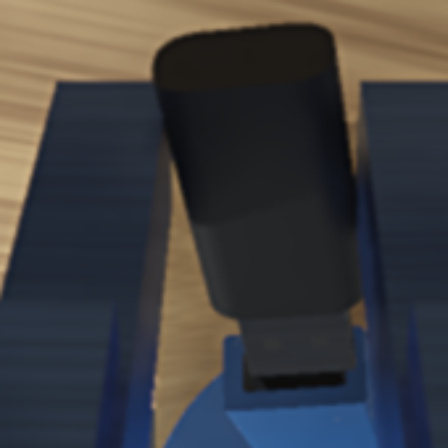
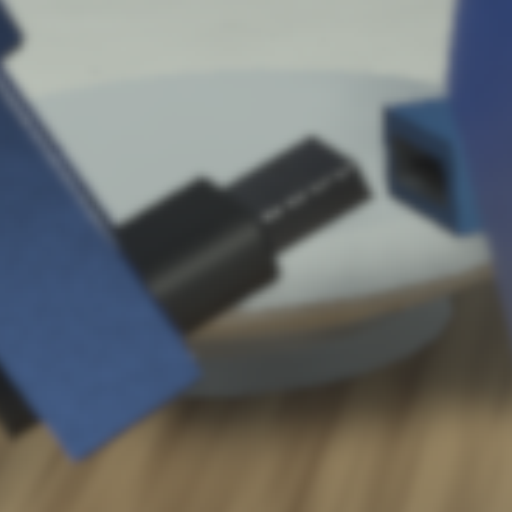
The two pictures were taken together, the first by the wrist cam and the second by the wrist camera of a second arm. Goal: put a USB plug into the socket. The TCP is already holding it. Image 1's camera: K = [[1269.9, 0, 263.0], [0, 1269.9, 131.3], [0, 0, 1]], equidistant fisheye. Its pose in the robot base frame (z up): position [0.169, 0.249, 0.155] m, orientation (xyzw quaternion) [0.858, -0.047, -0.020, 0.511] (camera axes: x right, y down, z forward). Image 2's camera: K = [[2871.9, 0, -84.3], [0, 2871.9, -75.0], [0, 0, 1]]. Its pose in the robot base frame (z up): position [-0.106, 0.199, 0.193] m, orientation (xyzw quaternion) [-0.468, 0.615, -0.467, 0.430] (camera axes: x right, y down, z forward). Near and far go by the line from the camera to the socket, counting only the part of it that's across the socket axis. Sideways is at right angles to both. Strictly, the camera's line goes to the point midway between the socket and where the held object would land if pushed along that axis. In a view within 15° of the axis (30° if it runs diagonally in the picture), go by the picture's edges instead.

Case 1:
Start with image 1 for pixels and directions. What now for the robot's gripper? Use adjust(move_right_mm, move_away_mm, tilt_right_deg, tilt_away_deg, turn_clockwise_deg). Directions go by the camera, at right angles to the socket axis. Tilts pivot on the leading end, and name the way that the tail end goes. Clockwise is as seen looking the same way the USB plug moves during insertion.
adjust(-1.4, 2.0, -9, -20, 0)
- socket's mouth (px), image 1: (294, 368)
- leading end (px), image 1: (303, 359)
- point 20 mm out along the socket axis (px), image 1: (266, 312)
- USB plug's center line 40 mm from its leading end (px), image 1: (248, 83)
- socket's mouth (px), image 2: (418, 170)
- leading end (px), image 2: (344, 164)
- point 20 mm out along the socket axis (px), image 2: (232, 202)
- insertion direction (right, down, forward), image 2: [0.96, -0.14, 0.24]
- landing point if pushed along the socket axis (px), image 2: (409, 153)
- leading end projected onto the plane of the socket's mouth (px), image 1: (311, 377)

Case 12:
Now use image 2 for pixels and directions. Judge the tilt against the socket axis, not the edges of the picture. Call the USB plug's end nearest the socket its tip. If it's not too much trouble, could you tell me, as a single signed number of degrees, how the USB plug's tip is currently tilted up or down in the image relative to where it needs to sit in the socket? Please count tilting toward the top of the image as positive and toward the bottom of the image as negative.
+20.6°

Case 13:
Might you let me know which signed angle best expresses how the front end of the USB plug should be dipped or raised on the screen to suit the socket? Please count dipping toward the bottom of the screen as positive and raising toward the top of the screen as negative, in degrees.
+20.6°
